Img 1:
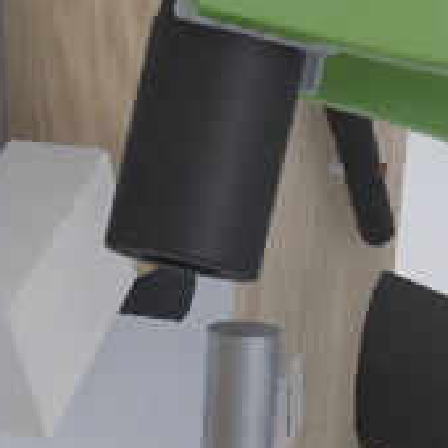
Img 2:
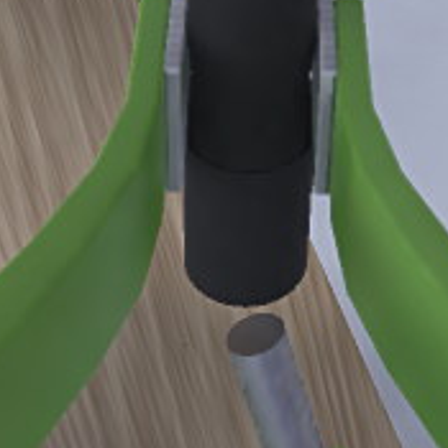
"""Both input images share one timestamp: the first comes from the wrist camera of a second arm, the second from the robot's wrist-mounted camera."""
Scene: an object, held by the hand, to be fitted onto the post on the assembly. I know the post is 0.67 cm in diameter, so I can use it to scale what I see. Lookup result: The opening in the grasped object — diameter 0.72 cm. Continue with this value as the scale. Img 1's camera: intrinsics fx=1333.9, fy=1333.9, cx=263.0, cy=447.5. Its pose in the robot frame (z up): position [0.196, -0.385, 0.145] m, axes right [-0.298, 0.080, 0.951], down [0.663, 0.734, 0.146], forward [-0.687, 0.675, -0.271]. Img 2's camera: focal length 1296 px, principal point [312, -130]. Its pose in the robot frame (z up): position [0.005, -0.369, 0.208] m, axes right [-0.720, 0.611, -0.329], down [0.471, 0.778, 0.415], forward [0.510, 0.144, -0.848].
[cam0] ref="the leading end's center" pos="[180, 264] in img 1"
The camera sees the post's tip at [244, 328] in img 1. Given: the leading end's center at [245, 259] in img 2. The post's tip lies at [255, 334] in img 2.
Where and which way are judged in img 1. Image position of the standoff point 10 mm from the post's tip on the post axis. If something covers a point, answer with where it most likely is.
[250, 217]
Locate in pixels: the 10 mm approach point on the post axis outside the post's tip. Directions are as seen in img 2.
[231, 262]
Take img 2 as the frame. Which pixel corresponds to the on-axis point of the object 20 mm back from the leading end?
[249, 127]
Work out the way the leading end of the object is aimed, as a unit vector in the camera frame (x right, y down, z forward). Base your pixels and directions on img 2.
[-0.04, 0.86, 0.51]
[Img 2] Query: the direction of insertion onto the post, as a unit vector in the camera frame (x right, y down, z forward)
[0.24, 0.90, 0.35]
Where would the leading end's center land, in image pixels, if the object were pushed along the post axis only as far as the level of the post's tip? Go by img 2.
[258, 297]
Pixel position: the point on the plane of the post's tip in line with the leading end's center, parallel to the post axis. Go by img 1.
[178, 325]
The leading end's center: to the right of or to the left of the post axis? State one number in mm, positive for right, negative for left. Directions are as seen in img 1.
-6.0
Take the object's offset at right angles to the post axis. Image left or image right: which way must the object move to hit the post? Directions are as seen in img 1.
Image right
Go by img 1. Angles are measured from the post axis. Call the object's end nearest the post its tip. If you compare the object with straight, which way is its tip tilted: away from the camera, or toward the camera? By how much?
Toward the camera, 17 degrees
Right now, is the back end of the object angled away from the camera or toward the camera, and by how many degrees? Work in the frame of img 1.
Away from the camera, 17 degrees
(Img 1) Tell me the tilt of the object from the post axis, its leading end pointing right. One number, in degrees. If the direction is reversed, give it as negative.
-10
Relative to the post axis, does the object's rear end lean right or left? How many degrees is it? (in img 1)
10° right
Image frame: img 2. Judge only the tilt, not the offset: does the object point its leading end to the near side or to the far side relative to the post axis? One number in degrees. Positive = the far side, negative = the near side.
14
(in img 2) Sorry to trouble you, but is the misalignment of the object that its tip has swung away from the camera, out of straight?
Yes
